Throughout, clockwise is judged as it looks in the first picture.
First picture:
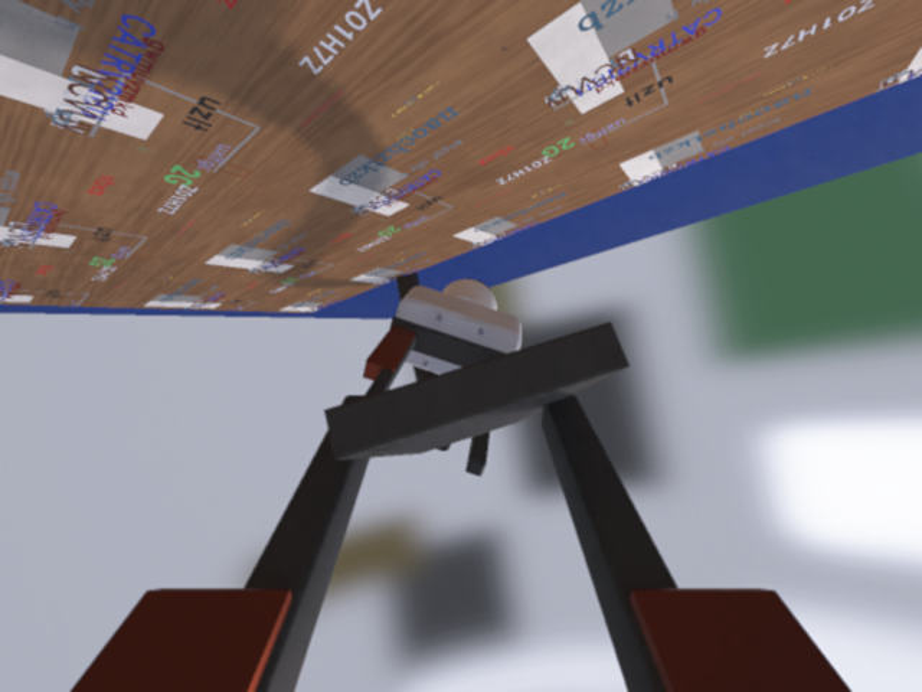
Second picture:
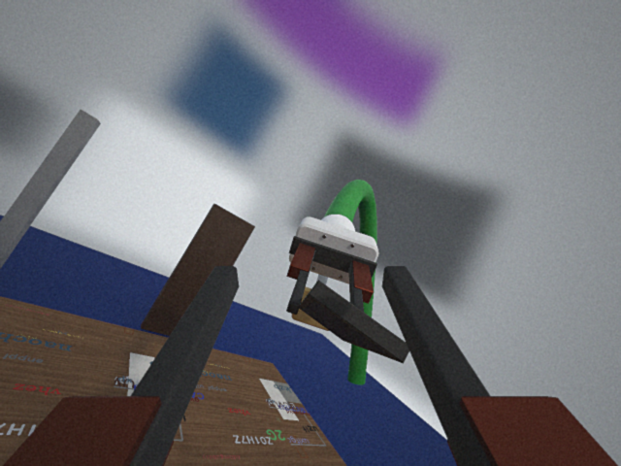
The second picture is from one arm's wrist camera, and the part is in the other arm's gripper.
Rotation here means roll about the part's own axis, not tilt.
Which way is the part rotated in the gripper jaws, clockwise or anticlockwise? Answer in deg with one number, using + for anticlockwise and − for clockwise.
17
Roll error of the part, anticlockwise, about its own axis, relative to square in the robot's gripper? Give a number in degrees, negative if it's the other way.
17
